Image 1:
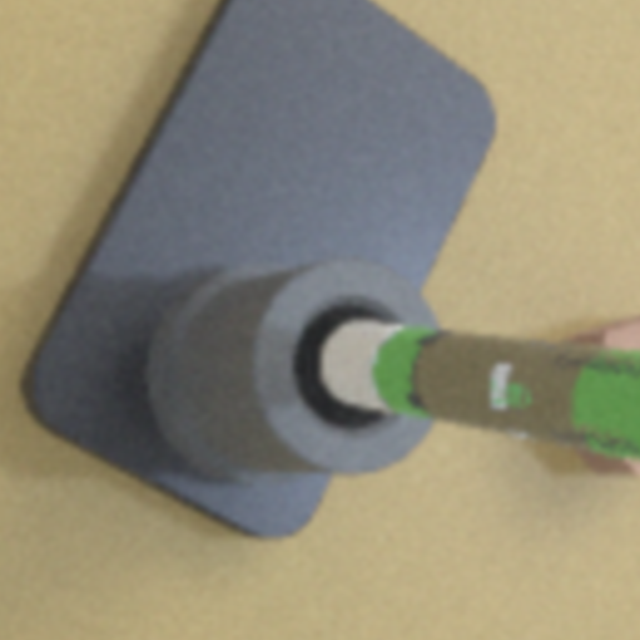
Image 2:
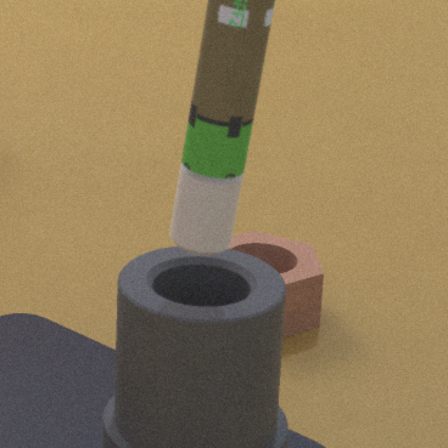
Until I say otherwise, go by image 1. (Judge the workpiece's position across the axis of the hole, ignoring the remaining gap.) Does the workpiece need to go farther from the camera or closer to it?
Farther from the camera, by 4 mm.
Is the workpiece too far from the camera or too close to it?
Too close to the camera, by 4 mm.
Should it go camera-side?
No.
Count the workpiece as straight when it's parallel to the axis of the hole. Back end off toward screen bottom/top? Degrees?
Toward screen bottom, 7°
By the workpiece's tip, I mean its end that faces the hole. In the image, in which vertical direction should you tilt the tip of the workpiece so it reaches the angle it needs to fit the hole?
Down
